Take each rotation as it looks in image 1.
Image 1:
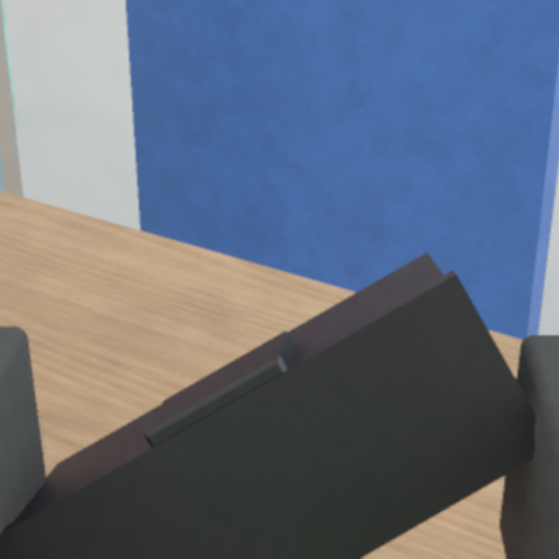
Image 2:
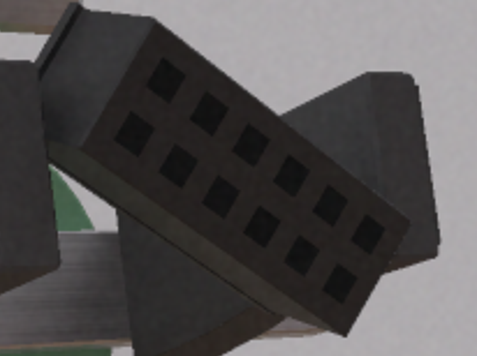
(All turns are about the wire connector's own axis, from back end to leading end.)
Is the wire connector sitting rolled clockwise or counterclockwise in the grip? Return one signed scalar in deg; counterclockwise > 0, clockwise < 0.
31

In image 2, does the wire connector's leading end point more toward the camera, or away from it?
toward

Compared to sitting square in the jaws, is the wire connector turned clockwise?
no
